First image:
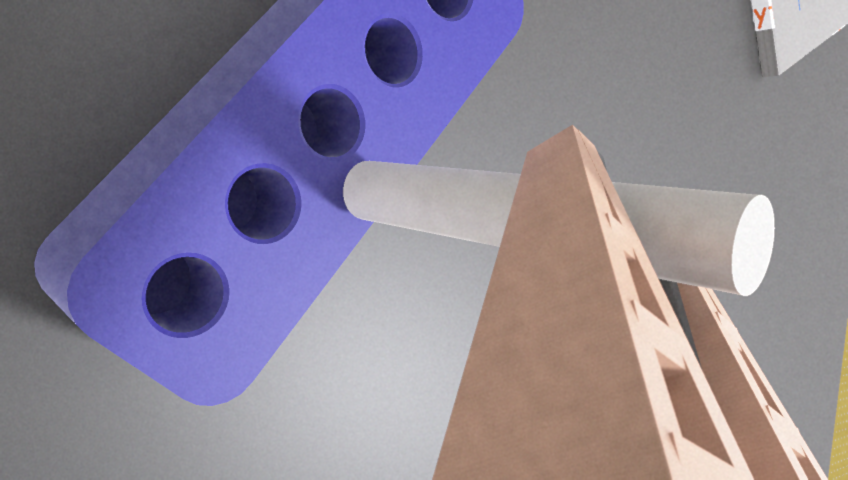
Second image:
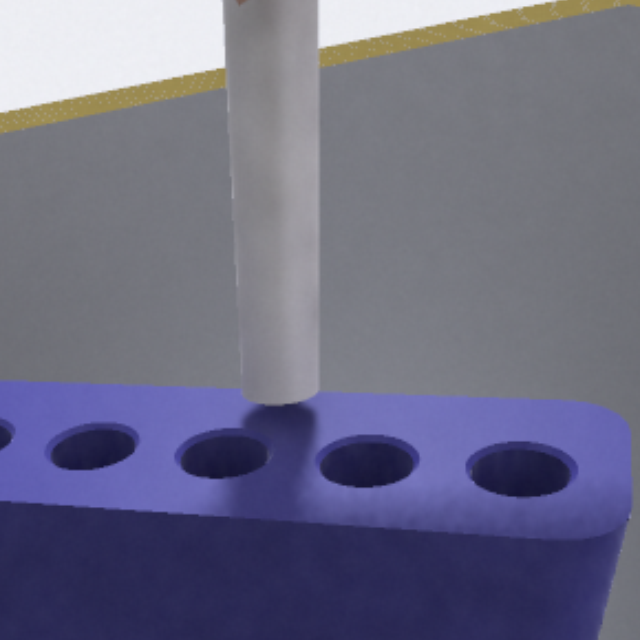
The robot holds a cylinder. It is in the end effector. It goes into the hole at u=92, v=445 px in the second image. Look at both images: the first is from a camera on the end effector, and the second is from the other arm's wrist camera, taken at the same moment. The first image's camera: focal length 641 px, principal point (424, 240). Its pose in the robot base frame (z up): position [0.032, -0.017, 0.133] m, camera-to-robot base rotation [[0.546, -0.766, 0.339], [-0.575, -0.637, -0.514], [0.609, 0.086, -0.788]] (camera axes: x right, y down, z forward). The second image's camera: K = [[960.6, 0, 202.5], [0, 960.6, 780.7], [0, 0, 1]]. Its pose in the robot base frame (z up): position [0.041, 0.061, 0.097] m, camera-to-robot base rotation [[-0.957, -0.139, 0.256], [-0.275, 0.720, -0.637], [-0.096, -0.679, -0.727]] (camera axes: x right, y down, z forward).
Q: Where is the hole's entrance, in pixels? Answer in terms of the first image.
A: (394, 50)

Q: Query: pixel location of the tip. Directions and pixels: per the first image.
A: (367, 190)

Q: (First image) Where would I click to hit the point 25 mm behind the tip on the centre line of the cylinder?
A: (470, 205)

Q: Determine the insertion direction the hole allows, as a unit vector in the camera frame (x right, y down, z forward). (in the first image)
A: [-0.61, -0.09, 0.79]

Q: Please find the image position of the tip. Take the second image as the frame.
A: (280, 390)

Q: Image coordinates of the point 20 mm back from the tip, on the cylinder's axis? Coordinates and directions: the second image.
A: (276, 224)

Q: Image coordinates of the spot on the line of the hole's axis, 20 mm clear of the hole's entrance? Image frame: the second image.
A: (62, 292)

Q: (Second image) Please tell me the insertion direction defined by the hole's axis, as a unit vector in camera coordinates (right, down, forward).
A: [0.10, 0.68, 0.73]

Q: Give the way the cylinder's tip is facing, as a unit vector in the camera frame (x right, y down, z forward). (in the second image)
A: [0.08, 0.75, 0.65]

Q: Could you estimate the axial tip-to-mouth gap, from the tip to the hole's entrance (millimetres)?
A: 3.0 mm

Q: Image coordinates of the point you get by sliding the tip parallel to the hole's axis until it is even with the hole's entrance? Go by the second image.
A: (281, 411)

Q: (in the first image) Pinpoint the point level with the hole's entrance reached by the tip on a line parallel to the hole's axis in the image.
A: (358, 189)

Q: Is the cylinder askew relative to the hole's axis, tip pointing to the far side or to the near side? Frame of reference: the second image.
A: near side

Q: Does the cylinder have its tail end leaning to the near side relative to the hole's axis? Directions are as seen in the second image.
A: no

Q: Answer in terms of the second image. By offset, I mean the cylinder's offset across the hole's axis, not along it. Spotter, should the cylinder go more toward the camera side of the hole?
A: Yes

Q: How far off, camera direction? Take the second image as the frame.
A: 2.9 mm too far from the camera.

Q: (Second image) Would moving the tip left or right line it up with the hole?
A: left

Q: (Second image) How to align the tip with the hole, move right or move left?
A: left

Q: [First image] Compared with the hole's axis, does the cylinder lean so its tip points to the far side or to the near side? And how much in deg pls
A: near side, 4 deg
